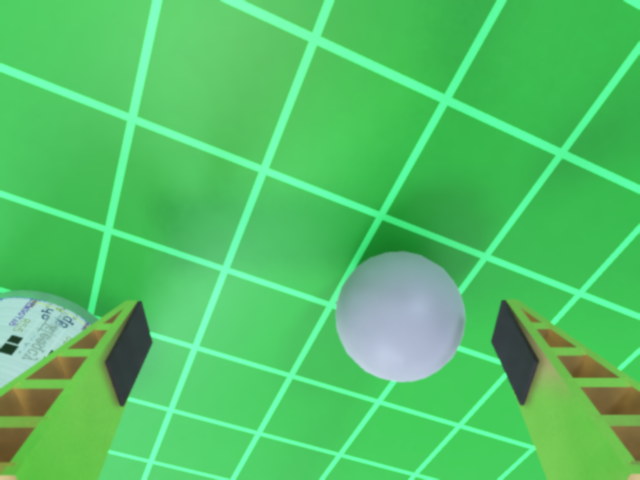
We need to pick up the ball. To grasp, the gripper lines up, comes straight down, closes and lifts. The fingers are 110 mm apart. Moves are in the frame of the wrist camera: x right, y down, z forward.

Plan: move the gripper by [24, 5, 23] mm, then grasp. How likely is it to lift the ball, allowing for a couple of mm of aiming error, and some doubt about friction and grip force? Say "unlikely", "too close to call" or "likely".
likely

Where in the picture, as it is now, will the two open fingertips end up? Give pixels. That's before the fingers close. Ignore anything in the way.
[237, 324] and [538, 323]
